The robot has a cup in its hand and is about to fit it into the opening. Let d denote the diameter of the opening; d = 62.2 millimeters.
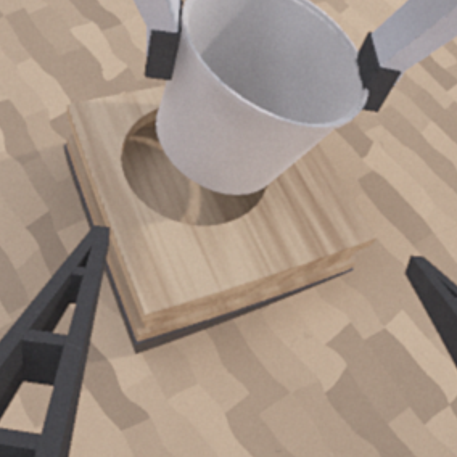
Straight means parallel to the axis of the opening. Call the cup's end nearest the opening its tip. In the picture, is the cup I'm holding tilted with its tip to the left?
Yes

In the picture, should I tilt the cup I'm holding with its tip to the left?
No

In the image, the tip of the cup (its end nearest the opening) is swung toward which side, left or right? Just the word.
left

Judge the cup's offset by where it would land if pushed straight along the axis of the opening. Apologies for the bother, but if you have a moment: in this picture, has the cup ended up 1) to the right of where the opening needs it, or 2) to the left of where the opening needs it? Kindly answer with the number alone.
1

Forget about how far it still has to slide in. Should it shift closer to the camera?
Yes

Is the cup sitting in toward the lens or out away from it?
out
